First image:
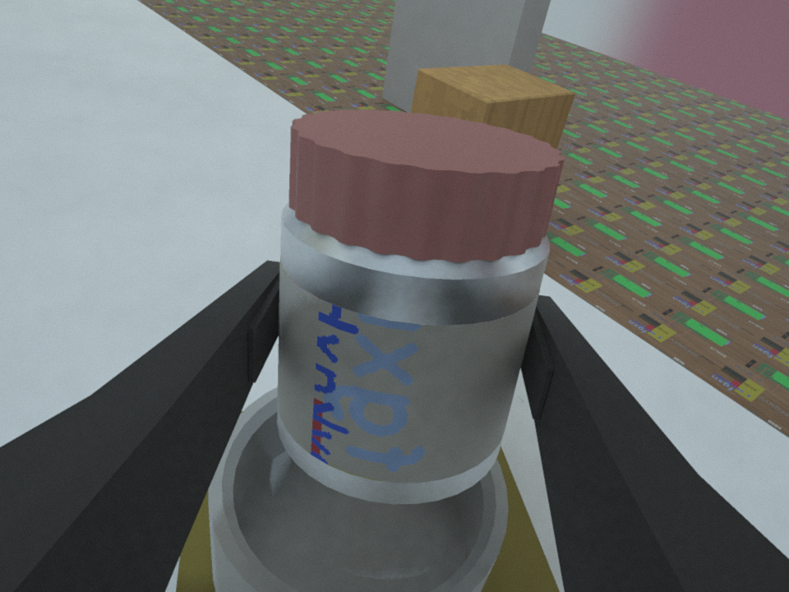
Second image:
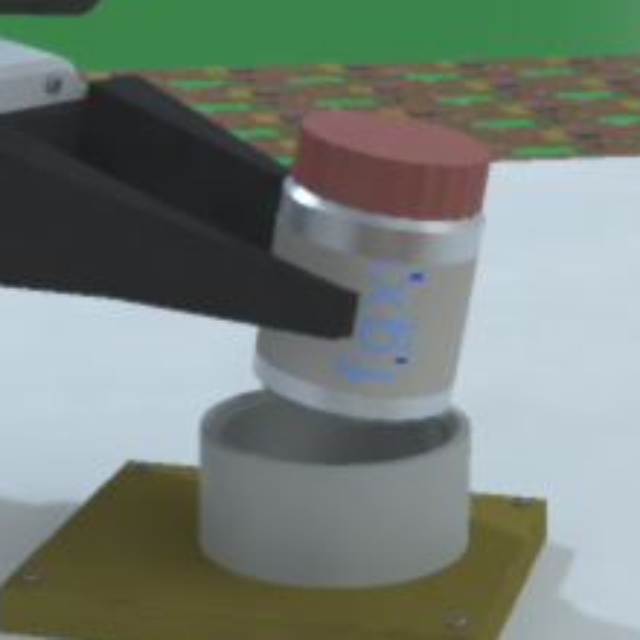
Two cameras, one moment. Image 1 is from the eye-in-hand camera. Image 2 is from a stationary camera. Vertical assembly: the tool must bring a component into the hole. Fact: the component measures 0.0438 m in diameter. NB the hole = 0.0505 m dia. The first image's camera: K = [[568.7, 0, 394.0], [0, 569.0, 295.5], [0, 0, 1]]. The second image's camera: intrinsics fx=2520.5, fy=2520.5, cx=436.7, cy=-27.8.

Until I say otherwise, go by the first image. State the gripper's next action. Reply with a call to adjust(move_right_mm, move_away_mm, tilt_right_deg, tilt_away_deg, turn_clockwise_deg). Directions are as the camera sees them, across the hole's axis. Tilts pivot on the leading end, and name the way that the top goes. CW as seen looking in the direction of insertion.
adjust(-3.1, -5.5, 4, -8, 0)
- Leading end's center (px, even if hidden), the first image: [389, 425]
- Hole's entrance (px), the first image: [363, 473]
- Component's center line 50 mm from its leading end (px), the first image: [421, 180]
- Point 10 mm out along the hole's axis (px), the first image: [369, 441]
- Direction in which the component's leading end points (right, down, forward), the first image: [-0.11, 0.89, 0.45]
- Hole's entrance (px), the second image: [335, 423]
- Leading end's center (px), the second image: [349, 390]
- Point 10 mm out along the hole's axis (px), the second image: [336, 379]
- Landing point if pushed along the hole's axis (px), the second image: [349, 431]
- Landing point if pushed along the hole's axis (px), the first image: [382, 455]
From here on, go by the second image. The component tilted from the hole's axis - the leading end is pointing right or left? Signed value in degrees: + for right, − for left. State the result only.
-9
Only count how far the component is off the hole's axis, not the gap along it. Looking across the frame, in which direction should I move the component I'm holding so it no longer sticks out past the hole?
To the left.
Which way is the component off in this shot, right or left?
It's off to the right.
